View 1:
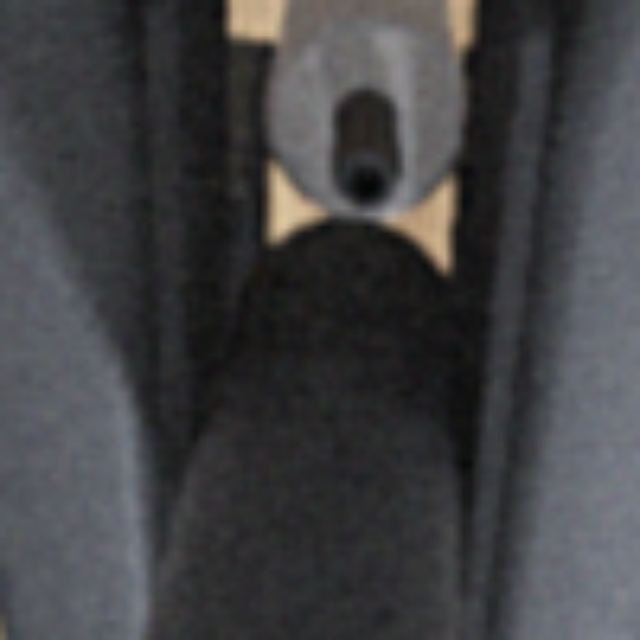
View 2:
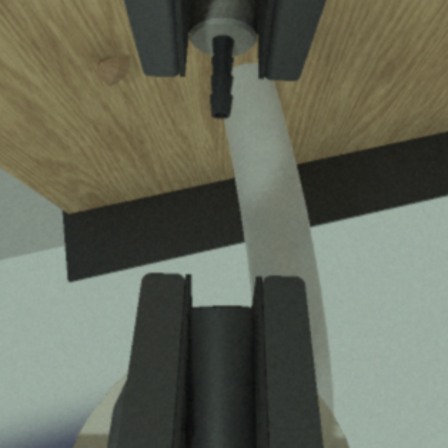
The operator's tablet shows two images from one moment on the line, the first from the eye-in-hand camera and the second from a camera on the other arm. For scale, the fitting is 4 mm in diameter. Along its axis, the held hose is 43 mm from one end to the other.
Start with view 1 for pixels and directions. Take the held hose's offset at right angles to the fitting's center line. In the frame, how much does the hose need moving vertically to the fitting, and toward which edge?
1.5 mm, toward the bottom edge
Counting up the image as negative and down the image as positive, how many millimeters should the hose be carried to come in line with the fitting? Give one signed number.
+1.5 mm
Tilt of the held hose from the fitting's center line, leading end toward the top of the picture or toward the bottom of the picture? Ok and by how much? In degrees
0°
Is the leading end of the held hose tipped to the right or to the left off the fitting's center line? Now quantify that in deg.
Right, 2°
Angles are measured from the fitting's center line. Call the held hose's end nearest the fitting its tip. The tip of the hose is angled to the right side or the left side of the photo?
It is angled to the right side.
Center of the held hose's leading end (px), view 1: (347, 321)
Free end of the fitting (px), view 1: (366, 182)
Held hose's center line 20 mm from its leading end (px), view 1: (321, 504)
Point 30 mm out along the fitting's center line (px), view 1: (366, 364)
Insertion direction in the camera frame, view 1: [-0.01, -0.48, 0.88]
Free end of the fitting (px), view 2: (220, 115)
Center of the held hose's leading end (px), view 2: (220, 307)
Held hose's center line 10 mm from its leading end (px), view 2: (220, 389)
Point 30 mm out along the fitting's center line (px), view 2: (214, 315)
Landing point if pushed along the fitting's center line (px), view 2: (225, 119)
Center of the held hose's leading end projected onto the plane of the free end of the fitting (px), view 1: (352, 155)
